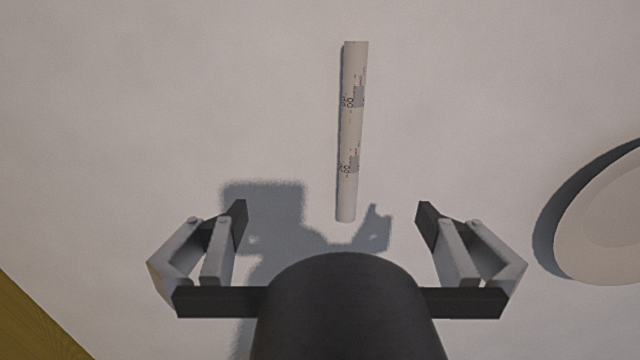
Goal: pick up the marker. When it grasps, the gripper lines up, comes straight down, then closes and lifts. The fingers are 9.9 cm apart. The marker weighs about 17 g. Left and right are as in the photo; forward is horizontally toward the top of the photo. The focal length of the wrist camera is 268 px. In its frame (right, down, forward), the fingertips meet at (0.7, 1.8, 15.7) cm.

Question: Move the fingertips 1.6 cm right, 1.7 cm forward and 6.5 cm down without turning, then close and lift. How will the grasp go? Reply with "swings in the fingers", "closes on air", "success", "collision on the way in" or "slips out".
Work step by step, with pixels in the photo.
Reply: Open fingertips: (285, 143) and (413, 145)
Their height above the table: 0.8 cm
Way in: clear.
The fingers overlap it by 0.8 cm from their tips.
Width at the pads: 1.5 cm
Once gripped, the pads press on it head-on.
Weight: about 17 g
Center of mass: (350, 143), 0.1 cm horizontally from the middle of where it's gripped
The pads can hold that.
Answer: success

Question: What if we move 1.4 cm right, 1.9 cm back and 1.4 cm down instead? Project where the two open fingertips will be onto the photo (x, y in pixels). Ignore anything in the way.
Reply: (277, 221) and (426, 223)

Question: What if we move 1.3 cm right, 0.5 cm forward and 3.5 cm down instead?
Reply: (277, 175) and (419, 176)

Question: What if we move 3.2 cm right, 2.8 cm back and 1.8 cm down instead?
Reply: (305, 228) and (447, 229)

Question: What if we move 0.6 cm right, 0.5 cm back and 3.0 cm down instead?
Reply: (266, 191) and (409, 193)
